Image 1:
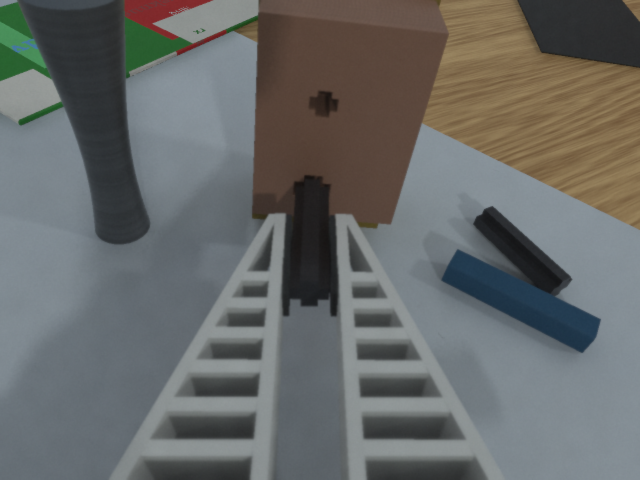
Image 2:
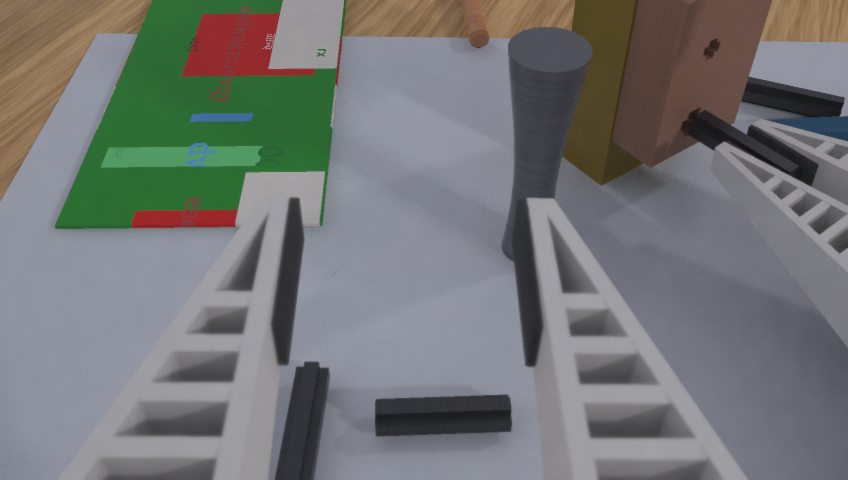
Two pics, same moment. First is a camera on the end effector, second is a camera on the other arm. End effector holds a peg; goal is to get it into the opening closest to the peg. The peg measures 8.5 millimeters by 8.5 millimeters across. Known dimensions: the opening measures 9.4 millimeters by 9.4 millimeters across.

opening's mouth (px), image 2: (691, 123)
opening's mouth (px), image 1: (311, 190)
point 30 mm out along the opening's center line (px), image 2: (773, 175)

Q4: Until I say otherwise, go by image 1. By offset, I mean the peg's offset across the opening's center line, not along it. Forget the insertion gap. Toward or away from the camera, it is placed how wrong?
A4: Too much toward the camera

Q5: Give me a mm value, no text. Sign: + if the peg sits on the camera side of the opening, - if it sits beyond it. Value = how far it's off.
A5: 1.3

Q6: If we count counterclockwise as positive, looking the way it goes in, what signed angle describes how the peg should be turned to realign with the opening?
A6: -6°

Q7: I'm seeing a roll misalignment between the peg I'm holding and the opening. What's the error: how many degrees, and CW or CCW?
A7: 6° CCW
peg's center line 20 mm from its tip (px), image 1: (310, 248)
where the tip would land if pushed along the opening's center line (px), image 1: (312, 186)
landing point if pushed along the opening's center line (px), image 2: (692, 119)
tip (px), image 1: (312, 192)
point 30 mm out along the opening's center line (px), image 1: (310, 279)
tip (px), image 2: (698, 123)

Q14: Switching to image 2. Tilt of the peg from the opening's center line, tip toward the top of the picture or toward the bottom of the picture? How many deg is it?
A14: 1° down
